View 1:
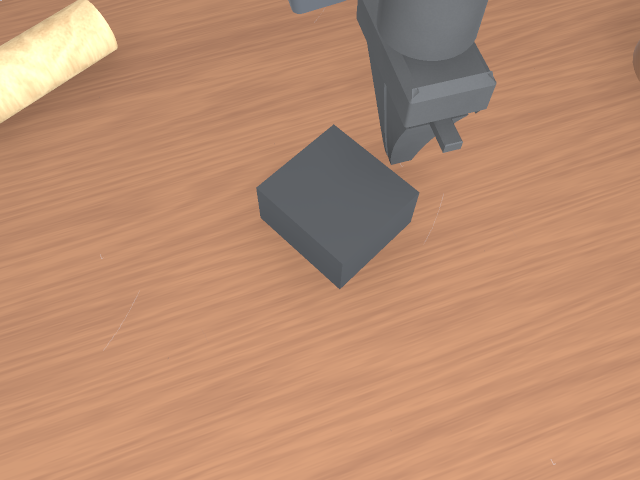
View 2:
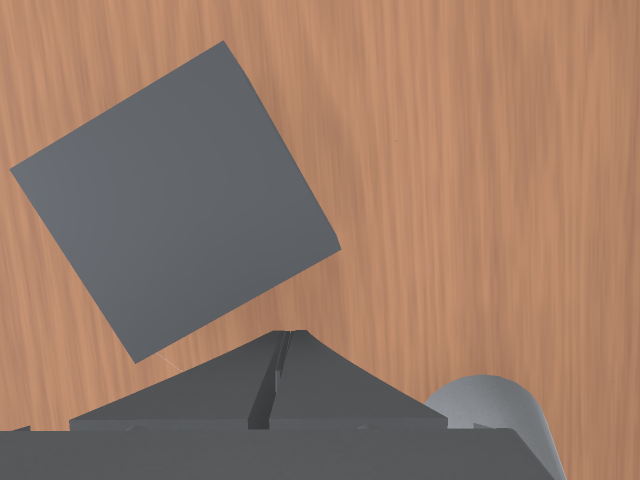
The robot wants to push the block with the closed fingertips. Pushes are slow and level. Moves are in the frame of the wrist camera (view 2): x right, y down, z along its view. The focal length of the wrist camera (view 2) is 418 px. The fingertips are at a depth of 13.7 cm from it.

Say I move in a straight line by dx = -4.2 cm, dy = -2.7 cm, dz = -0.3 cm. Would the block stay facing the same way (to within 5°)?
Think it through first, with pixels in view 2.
The push goes from (290, 348) to (159, 266).
In view 2, it goes mostly left.
The center of mass is at (196, 206). Projected to the push's height, it's at (203, 205).
The push's line passes below the center of mass.
Pushing left, below the center of mass, turns it clockwise.
Answer: No
